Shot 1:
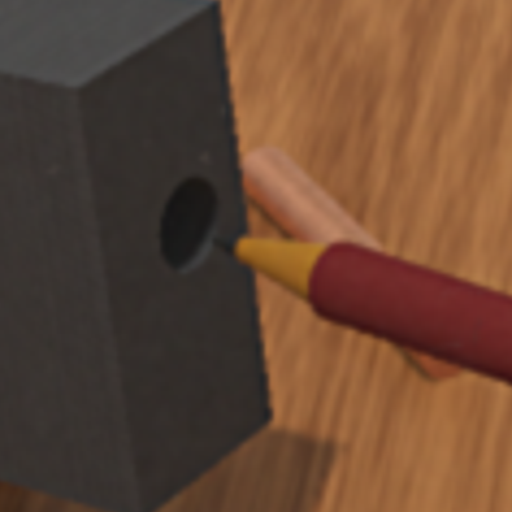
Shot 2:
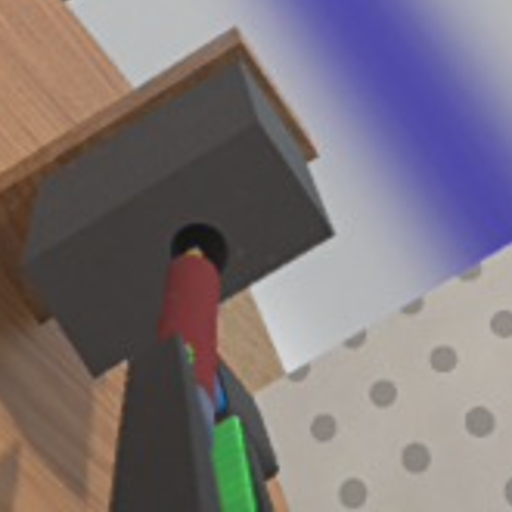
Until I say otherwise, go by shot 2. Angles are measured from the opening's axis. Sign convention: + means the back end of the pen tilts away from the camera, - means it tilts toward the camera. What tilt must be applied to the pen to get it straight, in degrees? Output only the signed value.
+7.6
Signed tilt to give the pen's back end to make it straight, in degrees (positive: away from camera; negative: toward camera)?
+7.6°
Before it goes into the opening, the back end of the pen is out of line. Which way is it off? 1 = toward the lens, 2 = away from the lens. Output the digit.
1
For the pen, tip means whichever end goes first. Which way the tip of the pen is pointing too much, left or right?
It points too much to the right.
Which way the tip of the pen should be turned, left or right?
It should be turned to the left.
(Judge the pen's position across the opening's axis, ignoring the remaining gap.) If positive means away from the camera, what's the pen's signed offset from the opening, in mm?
-3.3 mm
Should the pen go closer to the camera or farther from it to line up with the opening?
Farther
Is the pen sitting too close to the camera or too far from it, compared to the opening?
Too close
